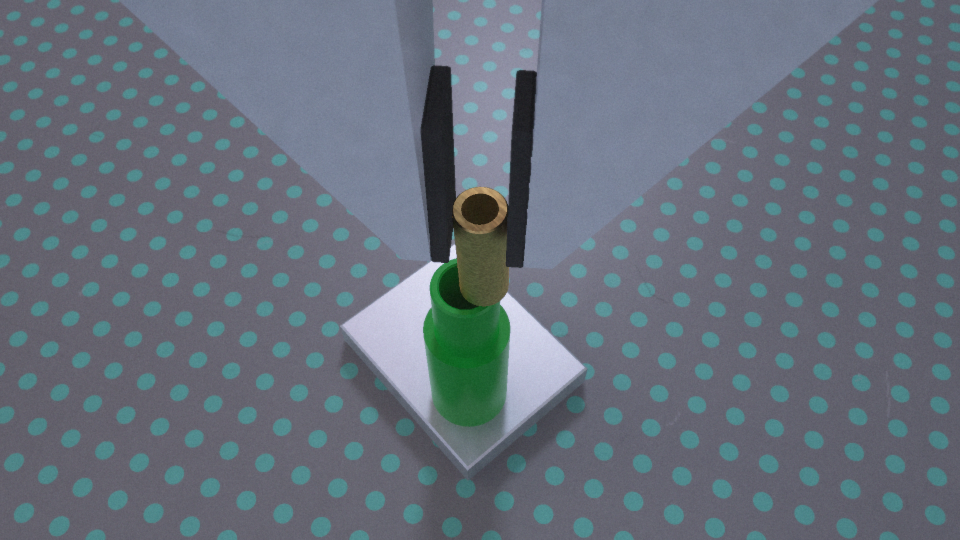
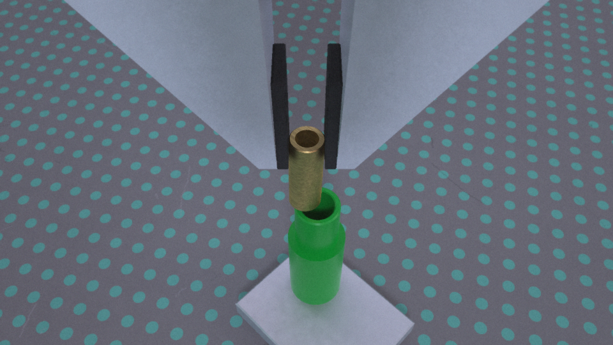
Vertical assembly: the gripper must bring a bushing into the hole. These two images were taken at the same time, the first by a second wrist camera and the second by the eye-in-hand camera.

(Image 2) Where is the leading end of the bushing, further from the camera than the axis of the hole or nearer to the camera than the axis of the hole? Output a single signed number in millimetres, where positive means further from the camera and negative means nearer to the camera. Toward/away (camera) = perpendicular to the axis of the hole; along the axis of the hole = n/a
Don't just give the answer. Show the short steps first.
Image 2: tip at (304, 198), hole at (317, 204)
Image 1: tip at (484, 284), hole at (465, 285)
Let g be the gap along the axis, d the offset away from image 2's camera, and s the offset to the right in image 2
s ≈ -3.2 mm
In image 2 it looks 1.5 mm out along the axis: 0.56 g + 0.83 d + 0.02 s = 1.5
In image 1 it looks 0.1 mm out along the axis: 0.51 g - 0.85 d + 0.12 s = 0.1
Solving: g = 1.9 mm, d = 0.6 mm
=> 0.6
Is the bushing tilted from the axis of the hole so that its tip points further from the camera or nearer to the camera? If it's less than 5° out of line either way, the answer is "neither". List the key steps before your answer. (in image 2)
If it were straight, the bushing would be seen about 35° from end-on
It's seen about 37° from end-on
Its top leans 37 - 35 = 2° further from the camera, so its tip points nearer to the camera
=> neither
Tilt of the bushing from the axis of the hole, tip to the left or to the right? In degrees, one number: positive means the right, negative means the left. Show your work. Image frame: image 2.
Tip at (304, 198)
20 mm back along its center line: (306, 142)
If it were straight, that would be at (304, 145)
The difference has a component of 2.3 px to the right
At about 4.63 px/mm, that's 2.3 / 4.63 = 0.5 mm
Its top leans asin(0.5 / 20) = 1° that way, so its tip points to the left
=> -1
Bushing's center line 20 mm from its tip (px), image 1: (480, 214)
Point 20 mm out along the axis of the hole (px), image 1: (462, 213)
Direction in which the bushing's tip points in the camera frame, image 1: [0.03, 0.50, 0.87]
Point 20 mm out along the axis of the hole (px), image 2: (319, 152)
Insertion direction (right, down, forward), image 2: [0.00, 0.61, 0.80]
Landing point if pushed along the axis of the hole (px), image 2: (304, 202)
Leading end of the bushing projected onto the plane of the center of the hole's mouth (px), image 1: (484, 290)
